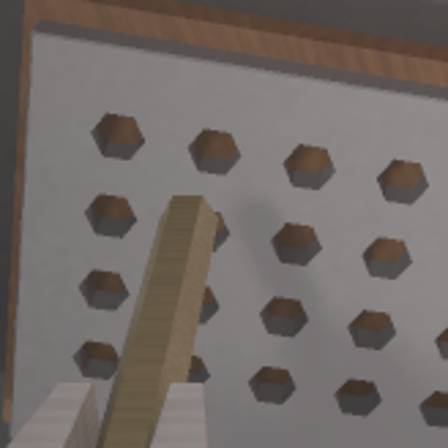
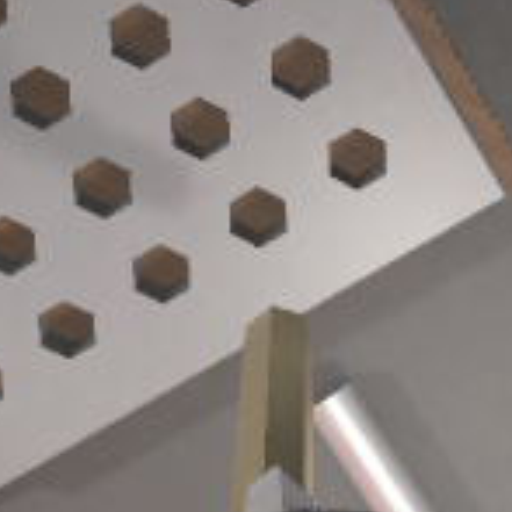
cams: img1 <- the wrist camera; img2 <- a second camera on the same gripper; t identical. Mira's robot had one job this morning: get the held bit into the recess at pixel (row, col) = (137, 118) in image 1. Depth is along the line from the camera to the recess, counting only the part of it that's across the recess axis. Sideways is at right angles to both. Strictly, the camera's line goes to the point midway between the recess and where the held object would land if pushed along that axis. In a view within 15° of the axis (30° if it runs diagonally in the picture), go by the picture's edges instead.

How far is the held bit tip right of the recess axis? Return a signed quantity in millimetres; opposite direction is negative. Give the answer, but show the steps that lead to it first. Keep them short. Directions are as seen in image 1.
Tip at (189, 217), recess at (118, 137)
Gap along the axis ≈ 32.2 mm
Pushed straight in, it lands at (212, 126)
Its miss has a component of 86.2 px right
Scale that way ≈ 6.71 px/mm
Offset = 86.2 / 6.71 = 12.8 mm
Final answer: 12.8
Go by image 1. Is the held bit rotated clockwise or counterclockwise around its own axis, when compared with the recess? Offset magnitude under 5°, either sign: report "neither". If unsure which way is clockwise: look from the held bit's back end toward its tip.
counterclockwise
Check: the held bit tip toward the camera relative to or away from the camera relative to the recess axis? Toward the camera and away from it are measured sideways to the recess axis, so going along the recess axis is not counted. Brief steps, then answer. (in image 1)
Image 1: tip at (189, 217), recess at (118, 137)
Image 2: tip at (278, 335), recess at (357, 159)
Let g be the gap along the axis, d the offset away from image 1's camera, and s the offset to the right in image 1
s ≈ 12.8 mm
In image 1 it looks 6.0 mm out along the axis: 0.41 g + 0.91 d - 0.07 s = 6.0
In image 2 it looks 18.1 mm out along the axis: 0.28 g - 0.94 d + 0.21 s = 18.1
Solving: g = 32.0 mm, d = -6.9 mm
Final answer: toward
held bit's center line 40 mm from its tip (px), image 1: (150, 381)
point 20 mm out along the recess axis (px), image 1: (95, 191)
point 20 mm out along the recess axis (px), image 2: (363, 207)
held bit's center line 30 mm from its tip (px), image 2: (274, 455)
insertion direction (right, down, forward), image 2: [-0.01, -0.36, 0.93]
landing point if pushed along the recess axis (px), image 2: (280, 241)
